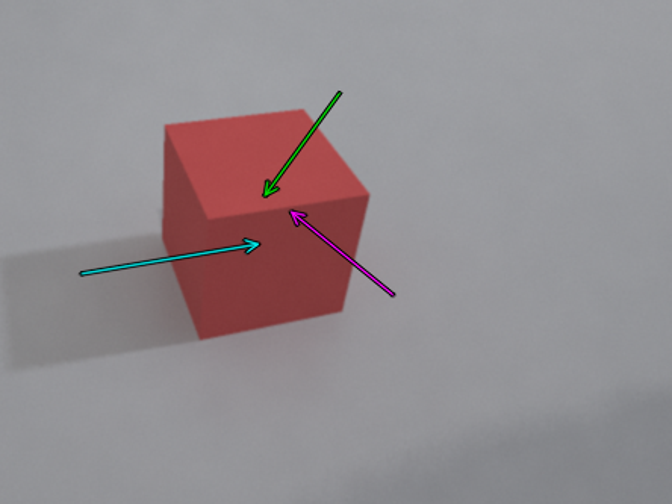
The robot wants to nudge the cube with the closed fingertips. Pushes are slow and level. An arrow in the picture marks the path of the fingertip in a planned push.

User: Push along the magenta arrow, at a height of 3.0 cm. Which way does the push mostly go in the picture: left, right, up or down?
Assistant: left

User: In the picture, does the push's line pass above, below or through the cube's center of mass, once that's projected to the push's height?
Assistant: Through it

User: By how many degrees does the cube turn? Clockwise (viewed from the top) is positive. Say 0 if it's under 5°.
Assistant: 0
